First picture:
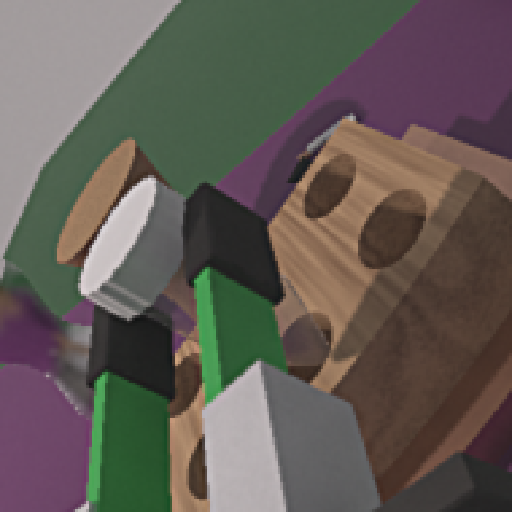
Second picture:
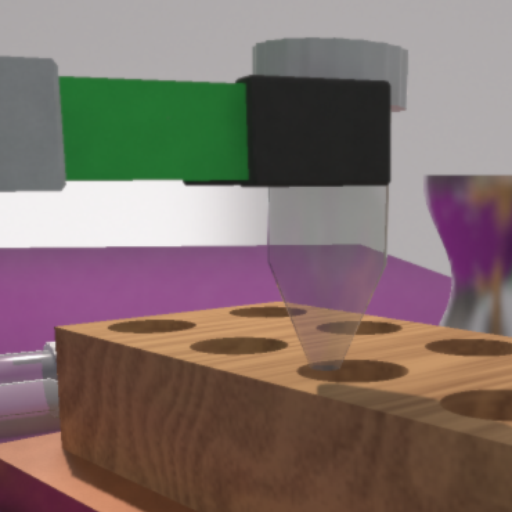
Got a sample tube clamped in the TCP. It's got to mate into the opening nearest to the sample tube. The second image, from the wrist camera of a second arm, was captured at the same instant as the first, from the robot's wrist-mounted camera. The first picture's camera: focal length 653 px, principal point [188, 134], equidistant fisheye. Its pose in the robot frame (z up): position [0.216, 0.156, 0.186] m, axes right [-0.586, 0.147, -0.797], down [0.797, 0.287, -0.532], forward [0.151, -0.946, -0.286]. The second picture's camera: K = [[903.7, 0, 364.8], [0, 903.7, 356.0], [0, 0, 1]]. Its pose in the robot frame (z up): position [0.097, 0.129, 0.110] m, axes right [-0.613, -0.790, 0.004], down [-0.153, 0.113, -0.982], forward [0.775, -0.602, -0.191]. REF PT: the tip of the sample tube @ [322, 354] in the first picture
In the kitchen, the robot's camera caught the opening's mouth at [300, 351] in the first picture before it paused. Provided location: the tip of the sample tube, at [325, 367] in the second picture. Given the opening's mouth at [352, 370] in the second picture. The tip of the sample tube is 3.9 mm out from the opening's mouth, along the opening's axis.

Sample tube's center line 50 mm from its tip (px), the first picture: [190, 279]
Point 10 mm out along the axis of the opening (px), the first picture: [278, 340]
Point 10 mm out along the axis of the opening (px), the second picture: [352, 332]
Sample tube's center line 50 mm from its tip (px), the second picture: [329, 157]
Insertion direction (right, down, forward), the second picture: [0.00, 0.98, 0.19]
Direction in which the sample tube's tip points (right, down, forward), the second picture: [-0.03, 0.98, 0.18]
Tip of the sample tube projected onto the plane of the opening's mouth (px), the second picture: [325, 383]
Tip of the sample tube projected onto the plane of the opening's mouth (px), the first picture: [331, 359]
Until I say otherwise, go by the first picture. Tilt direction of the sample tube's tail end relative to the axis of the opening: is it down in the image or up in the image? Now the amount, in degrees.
Up, 1°
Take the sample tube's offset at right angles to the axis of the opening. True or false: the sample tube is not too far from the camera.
True
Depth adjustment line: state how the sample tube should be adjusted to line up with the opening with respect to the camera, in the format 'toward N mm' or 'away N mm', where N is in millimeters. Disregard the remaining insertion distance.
away 16.7 mm
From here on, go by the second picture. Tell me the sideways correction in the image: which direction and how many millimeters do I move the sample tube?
Right, 7.0 mm
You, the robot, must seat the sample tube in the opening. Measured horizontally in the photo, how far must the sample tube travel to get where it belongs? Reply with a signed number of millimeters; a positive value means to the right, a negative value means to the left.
+7.0 mm
